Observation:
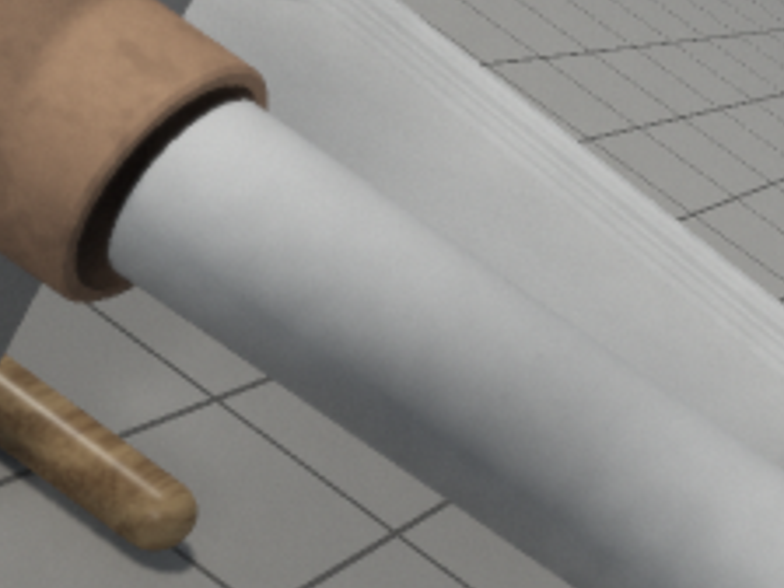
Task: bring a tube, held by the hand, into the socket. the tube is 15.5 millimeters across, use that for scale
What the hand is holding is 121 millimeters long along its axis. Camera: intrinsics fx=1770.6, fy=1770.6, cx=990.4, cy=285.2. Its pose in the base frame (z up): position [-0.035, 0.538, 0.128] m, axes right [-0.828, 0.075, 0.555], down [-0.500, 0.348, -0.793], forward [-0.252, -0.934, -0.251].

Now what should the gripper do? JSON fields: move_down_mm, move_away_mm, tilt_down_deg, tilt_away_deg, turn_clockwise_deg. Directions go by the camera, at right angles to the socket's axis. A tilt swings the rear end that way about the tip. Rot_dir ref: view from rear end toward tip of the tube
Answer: {"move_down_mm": 0.7, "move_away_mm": 0.4, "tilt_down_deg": 0, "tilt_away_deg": 0, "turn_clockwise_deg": 0}
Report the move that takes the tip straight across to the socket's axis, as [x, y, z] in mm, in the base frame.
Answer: [0.0, 0.0, -0.8]
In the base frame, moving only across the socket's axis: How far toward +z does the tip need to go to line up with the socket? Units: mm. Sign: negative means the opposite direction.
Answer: -0.8
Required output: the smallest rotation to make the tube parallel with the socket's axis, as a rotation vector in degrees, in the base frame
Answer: [0, 0, 0]
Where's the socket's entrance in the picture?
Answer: (170, 187)
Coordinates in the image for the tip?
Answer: (188, 188)
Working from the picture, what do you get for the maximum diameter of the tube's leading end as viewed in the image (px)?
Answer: 217 px
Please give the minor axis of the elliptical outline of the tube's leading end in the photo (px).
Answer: 81 px
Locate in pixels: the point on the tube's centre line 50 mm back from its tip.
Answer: (751, 577)
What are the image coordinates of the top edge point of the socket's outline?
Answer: (251, 91)
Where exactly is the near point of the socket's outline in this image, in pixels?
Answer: (126, 157)
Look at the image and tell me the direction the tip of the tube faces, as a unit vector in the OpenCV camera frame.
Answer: [-0.82, -0.57, -0.01]
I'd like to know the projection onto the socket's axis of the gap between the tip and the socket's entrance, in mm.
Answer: 1.2 mm
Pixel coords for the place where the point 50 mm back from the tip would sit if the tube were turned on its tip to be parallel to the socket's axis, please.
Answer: (750, 579)
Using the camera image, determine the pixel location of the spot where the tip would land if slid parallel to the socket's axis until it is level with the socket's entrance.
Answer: (175, 178)
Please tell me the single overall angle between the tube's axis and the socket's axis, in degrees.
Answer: 0°
